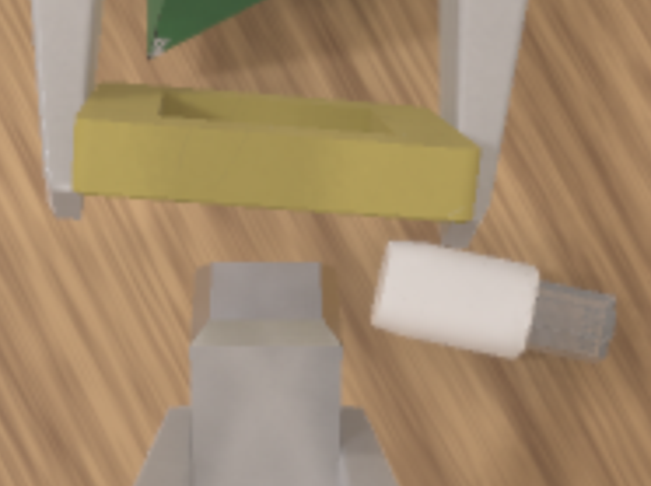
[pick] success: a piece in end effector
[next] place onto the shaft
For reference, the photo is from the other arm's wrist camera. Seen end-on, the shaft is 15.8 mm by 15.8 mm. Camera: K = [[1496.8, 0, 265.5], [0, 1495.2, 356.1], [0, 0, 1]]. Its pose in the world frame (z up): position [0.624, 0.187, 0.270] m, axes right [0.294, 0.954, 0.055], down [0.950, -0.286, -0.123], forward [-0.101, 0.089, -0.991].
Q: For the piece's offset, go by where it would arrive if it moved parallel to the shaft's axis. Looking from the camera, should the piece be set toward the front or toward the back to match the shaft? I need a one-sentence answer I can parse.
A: It should be set toward the back.

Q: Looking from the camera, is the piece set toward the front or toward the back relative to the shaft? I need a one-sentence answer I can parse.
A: It is set toward the front.

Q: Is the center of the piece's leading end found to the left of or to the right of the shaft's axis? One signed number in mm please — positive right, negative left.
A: 0

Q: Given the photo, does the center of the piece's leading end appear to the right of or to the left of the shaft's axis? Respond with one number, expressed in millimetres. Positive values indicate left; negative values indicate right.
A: 0

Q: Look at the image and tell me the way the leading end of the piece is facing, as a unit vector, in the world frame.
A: [0.86, -0.33, -0.38]

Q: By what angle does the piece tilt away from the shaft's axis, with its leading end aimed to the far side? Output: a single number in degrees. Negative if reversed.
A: -19

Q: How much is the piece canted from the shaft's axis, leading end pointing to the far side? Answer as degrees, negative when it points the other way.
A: -19

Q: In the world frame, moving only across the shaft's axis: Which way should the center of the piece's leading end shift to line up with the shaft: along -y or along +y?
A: +y

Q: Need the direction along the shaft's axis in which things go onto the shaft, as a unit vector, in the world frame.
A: [0.73, -0.19, -0.66]

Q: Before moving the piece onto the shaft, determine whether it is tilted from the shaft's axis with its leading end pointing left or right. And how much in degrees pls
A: 5 degrees left

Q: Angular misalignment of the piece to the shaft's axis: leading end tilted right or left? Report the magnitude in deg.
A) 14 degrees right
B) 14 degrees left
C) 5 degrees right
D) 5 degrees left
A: D

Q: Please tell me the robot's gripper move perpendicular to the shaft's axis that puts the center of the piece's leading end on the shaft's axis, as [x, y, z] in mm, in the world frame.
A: [-6.2, 2.3, -7.5]
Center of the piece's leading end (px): (266, 178)
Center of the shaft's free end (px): (266, 290)
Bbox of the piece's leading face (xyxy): [69, 141, 476, 225]
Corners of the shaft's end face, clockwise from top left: (212, 262), (319, 262), (322, 319), (209, 319)
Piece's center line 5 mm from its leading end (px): (270, 125)
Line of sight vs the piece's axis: 81 degrees
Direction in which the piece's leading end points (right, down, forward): [-0.08, 0.96, 0.26]
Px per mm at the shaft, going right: 9.4
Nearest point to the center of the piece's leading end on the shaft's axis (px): (266, 132)
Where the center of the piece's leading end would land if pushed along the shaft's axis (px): (266, 341)
